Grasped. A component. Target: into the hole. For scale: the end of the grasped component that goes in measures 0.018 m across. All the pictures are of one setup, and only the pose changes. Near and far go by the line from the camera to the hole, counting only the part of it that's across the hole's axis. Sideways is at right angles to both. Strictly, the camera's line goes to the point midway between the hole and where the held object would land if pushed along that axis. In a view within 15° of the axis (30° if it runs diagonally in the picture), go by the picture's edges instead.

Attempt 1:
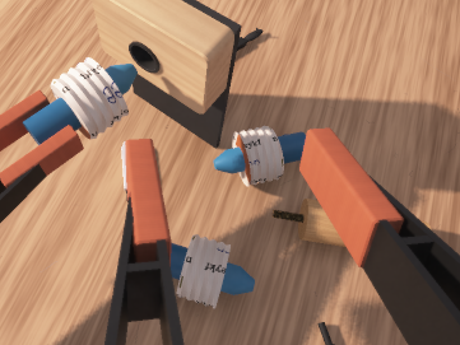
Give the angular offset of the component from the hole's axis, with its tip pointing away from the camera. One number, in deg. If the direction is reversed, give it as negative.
-6
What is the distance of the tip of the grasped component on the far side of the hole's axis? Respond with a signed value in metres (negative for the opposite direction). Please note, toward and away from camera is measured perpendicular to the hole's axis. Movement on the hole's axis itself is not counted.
-0.0001
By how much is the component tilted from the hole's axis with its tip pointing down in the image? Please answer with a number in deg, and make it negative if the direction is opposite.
9

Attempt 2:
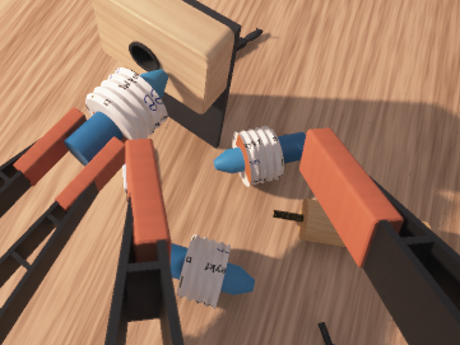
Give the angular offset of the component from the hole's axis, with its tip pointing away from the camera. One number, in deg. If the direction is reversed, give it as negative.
-1
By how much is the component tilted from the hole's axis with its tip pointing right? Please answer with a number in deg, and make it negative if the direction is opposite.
2

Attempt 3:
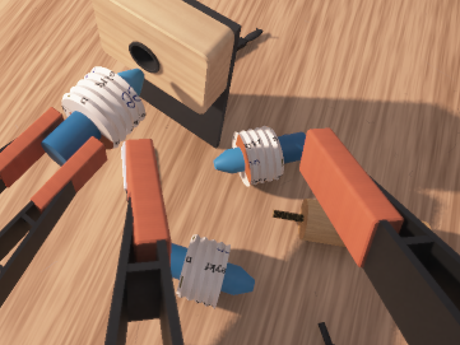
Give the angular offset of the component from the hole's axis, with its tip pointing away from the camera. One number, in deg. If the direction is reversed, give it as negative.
3
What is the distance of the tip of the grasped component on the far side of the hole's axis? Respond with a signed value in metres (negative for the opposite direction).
-0.0028
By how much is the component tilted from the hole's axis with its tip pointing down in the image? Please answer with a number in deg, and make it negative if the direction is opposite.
0

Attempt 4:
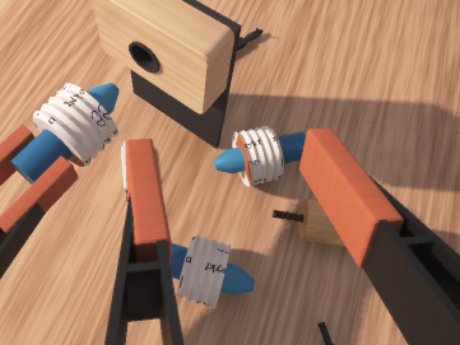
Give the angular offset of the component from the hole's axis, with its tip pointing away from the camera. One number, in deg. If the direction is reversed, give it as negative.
0
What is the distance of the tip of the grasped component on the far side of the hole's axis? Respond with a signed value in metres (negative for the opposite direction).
-0.0001
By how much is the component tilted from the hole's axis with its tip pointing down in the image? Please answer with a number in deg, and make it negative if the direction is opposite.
0
